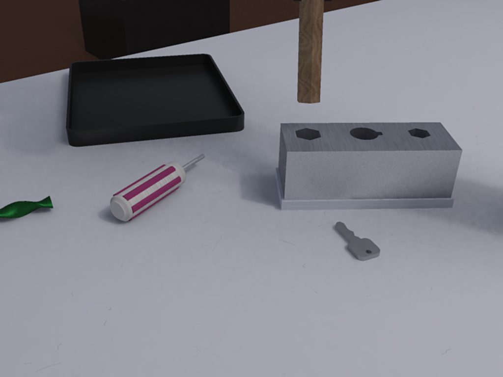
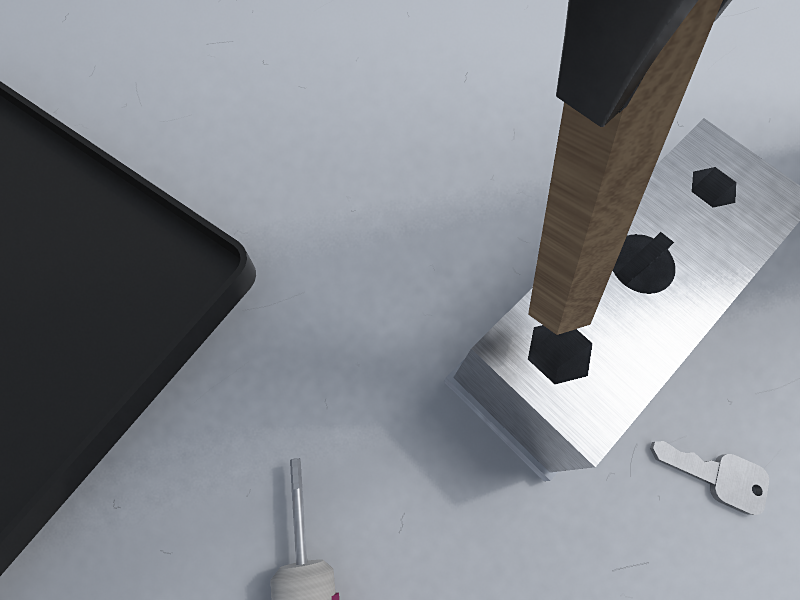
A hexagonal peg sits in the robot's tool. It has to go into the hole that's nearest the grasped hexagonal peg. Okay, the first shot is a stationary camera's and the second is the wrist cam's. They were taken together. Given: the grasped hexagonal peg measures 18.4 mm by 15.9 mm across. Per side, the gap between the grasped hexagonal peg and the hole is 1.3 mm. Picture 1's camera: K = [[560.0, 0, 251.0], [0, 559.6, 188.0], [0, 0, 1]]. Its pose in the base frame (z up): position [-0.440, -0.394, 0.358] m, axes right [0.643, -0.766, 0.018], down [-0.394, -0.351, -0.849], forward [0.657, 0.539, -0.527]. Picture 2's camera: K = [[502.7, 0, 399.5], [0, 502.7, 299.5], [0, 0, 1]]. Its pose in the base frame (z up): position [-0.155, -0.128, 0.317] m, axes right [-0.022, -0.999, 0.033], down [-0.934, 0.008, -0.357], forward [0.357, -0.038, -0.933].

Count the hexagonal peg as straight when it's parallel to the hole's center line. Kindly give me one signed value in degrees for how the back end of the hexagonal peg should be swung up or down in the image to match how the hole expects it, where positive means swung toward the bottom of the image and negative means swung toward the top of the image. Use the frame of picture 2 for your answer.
+9°
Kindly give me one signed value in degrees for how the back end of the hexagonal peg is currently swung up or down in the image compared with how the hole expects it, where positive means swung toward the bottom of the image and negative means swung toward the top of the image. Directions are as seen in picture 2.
-9°
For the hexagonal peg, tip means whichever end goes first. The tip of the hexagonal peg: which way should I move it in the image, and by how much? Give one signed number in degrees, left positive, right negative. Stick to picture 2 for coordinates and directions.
10°
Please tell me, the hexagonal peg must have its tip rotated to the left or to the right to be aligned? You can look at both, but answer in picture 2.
To the left.
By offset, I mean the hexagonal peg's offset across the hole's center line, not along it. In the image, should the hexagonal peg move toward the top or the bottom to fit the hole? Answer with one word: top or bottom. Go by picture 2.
bottom
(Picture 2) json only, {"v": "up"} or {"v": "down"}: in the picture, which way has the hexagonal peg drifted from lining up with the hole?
{"v": "up"}
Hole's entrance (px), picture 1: (308, 134)
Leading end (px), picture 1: (308, 101)
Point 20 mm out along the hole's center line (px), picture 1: (310, 109)
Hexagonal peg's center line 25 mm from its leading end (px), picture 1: (309, 67)
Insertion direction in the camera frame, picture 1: [-0.02, 0.85, 0.53]
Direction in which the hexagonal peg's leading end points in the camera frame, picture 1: [0.00, 0.95, 0.31]
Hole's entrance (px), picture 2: (560, 351)
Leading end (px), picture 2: (560, 304)
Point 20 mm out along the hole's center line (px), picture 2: (585, 331)
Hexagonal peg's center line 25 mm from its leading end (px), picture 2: (575, 250)
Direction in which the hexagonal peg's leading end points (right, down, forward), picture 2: [0.14, 0.50, 0.85]
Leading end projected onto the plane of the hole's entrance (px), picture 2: (536, 329)
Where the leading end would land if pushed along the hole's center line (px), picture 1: (306, 128)
